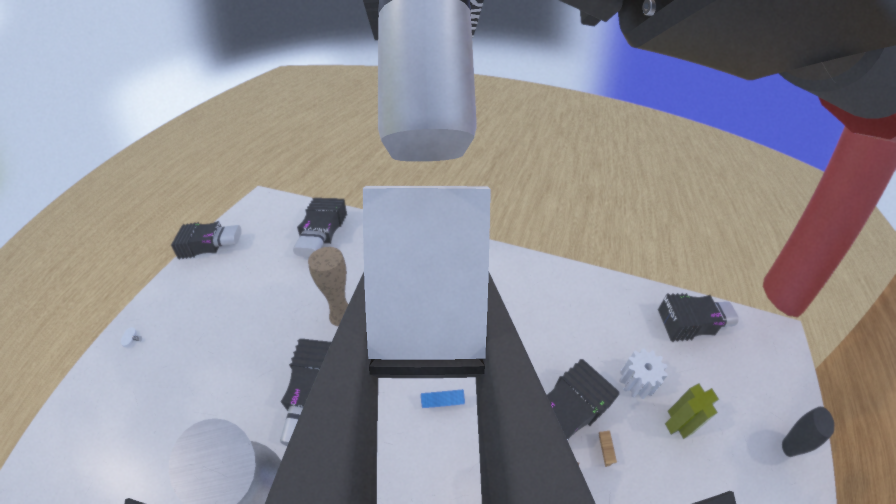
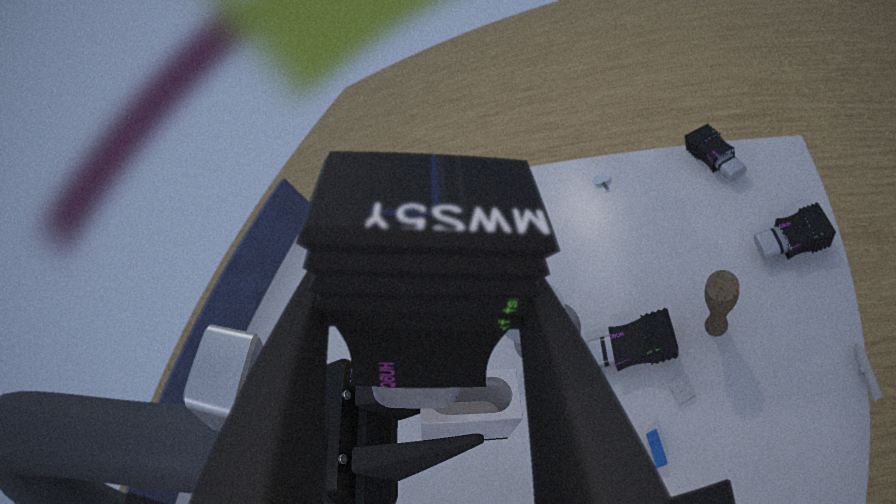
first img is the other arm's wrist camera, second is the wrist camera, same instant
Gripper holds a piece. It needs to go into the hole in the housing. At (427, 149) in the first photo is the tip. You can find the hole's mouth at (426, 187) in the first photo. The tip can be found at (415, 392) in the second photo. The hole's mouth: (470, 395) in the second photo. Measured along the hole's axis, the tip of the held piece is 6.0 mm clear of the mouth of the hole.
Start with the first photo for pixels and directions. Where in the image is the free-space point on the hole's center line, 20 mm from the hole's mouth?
(427, 97)
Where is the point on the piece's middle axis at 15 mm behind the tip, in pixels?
(425, 63)
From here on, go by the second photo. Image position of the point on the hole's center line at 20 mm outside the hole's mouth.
(476, 375)
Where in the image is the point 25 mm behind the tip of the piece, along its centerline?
(417, 361)
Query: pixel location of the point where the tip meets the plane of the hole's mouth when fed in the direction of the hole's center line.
(416, 397)
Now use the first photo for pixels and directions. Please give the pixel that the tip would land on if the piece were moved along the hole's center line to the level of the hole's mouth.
(427, 185)
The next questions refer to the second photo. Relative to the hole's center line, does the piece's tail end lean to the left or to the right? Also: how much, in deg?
3° right
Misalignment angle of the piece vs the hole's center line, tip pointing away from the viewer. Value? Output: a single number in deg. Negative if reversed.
-3
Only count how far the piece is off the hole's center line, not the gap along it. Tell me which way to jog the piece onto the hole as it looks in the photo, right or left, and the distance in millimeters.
Right, 20.7 millimeters
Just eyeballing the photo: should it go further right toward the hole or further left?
It should go further right.
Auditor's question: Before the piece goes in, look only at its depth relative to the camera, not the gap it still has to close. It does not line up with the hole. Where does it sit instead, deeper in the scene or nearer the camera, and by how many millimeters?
Nearer the camera, 3.0 mm
